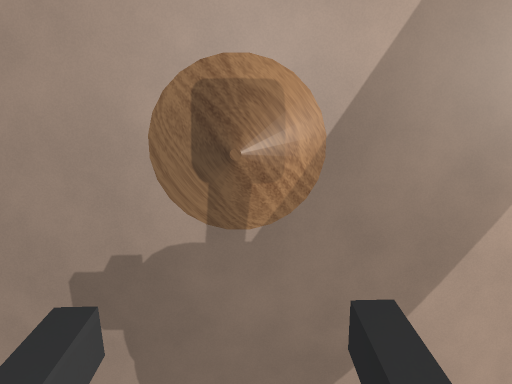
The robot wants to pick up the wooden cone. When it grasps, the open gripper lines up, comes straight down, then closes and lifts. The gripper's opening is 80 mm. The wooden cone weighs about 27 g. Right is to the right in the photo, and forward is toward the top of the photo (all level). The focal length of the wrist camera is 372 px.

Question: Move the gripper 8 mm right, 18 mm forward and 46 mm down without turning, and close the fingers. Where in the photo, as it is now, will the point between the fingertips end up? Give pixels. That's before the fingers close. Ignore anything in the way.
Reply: (249, 224)

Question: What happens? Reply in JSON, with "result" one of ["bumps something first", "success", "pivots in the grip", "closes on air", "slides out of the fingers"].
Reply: {"result": "closes on air"}

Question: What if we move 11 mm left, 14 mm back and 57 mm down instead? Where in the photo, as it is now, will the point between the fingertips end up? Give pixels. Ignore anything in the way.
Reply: (211, 281)

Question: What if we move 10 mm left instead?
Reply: (194, 328)
